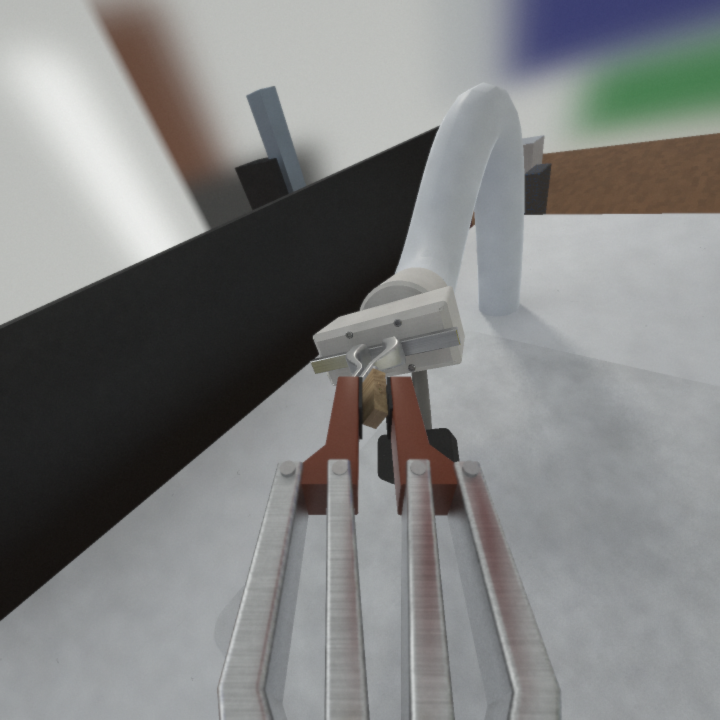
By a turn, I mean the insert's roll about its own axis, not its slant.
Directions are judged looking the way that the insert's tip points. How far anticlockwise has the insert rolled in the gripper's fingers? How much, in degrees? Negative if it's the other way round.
-28
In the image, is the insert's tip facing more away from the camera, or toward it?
Away
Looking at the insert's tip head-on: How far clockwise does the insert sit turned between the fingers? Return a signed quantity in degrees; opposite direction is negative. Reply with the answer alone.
-28
